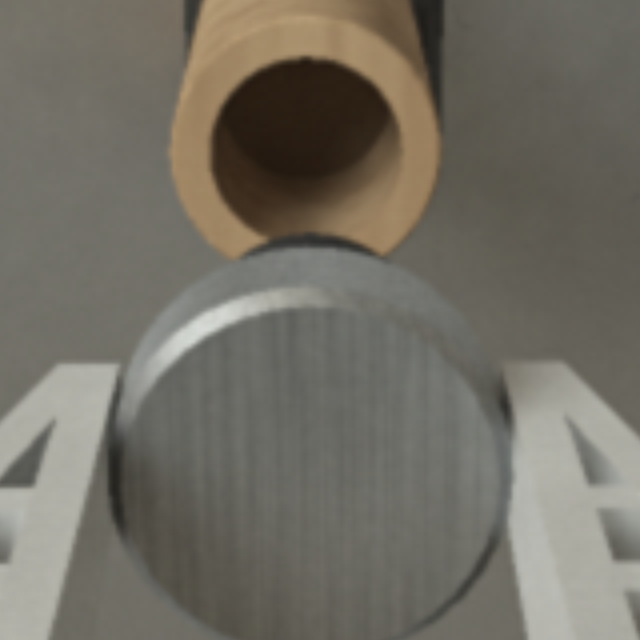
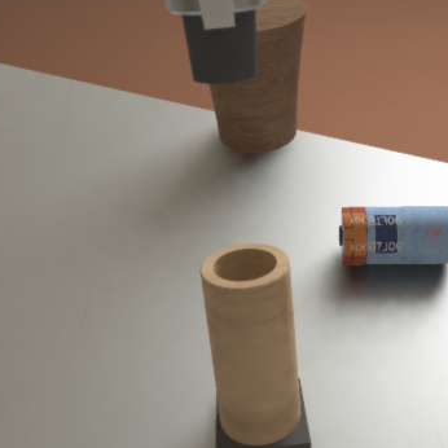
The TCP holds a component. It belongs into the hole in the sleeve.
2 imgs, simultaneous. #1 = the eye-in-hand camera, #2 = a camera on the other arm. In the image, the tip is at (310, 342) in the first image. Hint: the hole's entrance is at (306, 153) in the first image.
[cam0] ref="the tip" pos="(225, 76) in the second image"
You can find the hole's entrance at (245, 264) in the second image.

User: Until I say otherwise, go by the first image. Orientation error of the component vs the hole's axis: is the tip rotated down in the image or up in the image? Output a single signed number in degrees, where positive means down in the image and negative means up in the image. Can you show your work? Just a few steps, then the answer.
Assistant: Tip at (310, 342)
20 mm back along its center line: (310, 436)
If it were straight, that would be at (311, 436)
The difference has a component of 0.0 px down in the image
At about 13.34 px/mm, that's 0.0 / 13.34 = 0.0 mm
Its back end leans asin(0.0 / 20) = 0° that way
Final answer: 0
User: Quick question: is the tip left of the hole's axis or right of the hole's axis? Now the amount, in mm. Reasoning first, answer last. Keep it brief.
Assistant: Tip at (310, 342), hole at (306, 153)
Gap along the axis ≈ 59.7 mm
Pushed straight in, it lands at (309, 153)
Its miss has a component of 3.7 px right
Scale that way ≈ 9.64 px/mm
Offset = 3.7 / 9.64 = 0.4 mm
Final answer: 0.4 mm right
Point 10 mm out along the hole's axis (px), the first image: (306, 178)
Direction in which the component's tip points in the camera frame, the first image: [0.03, -0.39, 0.92]
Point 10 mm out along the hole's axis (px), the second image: (242, 235)
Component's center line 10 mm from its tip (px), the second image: (221, 39)
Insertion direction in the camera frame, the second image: [0.06, 0.93, 0.37]
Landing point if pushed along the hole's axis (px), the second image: (245, 264)
